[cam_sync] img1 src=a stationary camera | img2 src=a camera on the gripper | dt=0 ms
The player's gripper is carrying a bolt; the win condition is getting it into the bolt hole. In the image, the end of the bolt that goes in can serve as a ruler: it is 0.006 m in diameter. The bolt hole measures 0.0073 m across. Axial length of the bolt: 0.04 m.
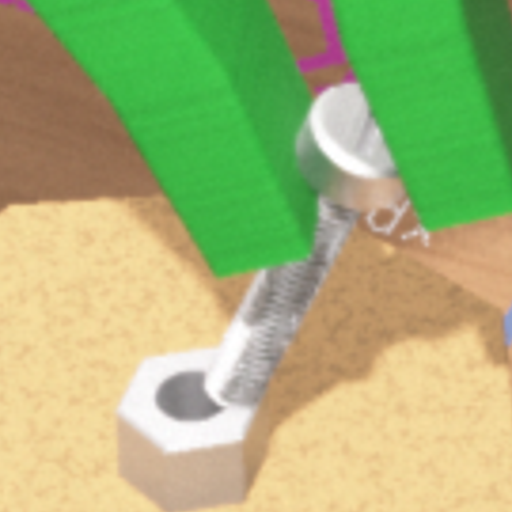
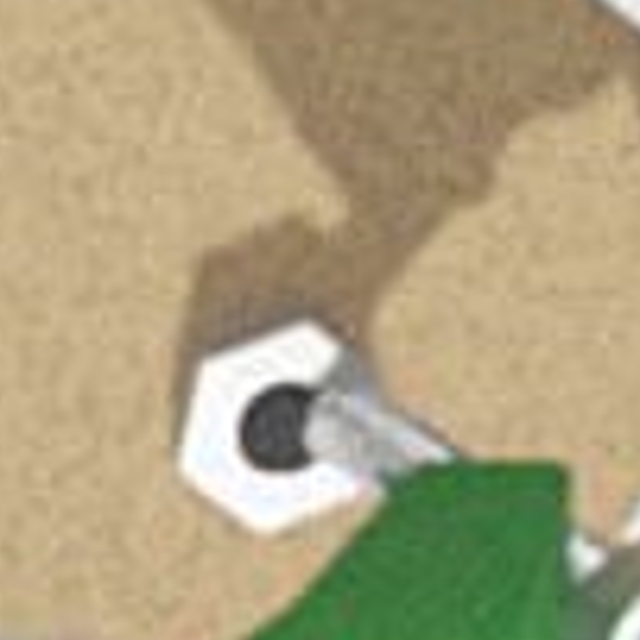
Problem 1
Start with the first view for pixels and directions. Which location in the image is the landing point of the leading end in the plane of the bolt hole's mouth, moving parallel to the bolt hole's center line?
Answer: [232, 395]
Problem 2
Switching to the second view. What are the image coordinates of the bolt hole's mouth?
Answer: [285, 428]
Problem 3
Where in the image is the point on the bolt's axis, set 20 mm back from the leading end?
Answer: [501, 532]
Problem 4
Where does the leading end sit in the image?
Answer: [345, 422]
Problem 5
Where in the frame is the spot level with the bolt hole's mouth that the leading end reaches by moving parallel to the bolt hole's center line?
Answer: [342, 417]
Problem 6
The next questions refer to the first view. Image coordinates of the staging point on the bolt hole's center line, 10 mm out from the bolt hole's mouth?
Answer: [189, 322]
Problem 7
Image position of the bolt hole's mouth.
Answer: [192, 396]
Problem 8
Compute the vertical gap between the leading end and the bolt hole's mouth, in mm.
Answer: 1.1 mm
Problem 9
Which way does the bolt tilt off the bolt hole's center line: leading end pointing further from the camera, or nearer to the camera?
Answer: further
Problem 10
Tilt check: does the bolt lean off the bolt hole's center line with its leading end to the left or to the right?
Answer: left
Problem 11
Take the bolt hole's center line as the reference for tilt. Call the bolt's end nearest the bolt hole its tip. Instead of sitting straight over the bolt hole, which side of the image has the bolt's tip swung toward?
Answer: Left
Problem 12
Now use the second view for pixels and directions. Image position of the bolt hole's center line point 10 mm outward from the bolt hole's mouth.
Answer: [303, 481]
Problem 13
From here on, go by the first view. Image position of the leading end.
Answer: [231, 387]
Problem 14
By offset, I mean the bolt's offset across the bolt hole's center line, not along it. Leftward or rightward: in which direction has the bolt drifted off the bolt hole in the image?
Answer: Rightward
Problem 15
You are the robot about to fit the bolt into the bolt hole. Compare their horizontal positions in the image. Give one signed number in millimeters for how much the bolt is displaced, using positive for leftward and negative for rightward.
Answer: -3.9 mm
